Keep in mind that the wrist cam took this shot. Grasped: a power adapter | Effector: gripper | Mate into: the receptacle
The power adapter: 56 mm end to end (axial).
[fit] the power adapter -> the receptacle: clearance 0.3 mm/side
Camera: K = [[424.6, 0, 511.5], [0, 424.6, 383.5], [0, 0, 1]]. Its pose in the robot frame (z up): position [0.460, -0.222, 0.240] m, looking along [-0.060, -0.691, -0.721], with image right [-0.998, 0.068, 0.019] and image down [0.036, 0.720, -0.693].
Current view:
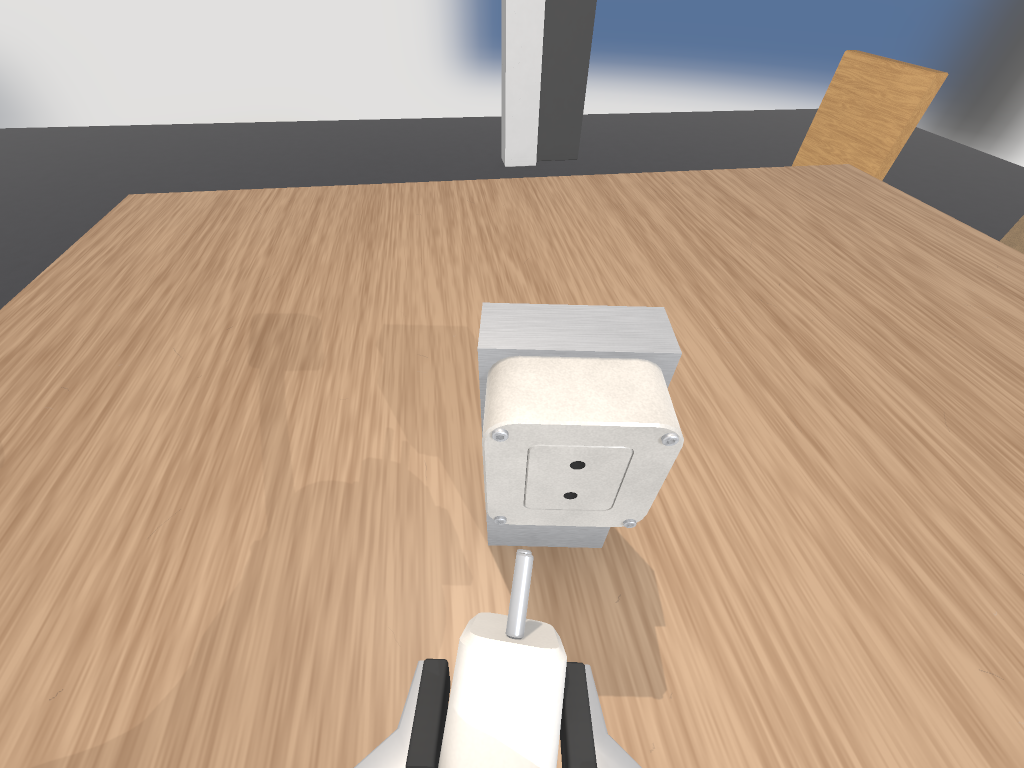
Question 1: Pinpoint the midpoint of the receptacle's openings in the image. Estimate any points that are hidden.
x=573, y=481
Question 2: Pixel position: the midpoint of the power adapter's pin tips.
x=524, y=551
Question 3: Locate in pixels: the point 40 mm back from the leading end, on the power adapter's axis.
x=502, y=725
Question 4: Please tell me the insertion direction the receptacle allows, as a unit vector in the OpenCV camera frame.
[0.02, -0.72, 0.69]
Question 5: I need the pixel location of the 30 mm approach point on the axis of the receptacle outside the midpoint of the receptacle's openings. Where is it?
x=582, y=574
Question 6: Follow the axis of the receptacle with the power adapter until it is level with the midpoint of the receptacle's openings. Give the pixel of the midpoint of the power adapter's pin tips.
x=524, y=467
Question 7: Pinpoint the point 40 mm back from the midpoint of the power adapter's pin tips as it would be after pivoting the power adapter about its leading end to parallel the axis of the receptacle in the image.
x=525, y=742
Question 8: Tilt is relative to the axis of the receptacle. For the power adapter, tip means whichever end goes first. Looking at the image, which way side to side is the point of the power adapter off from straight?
Right
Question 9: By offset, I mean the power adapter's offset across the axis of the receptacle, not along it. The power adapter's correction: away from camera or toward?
Away from the camera.
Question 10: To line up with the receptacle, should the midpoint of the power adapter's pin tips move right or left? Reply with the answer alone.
right
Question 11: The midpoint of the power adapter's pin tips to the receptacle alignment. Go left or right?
right
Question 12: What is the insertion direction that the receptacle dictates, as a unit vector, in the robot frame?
[-0.08, -1.00, 0.00]
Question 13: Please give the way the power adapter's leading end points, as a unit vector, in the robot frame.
[-0.20, -0.88, 0.43]
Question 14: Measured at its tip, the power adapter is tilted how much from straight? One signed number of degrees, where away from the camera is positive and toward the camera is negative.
-25°
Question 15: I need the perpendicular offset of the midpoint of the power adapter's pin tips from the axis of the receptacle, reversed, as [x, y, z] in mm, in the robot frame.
[-16.6, 1.4, -7.5]
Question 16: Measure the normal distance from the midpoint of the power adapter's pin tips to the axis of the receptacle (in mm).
18 mm
